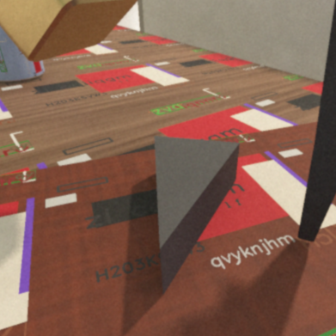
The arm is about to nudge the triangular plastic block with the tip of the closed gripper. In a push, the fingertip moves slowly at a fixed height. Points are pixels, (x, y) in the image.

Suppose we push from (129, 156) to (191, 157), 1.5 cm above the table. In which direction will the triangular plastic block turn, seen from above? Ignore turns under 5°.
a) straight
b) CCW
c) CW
c
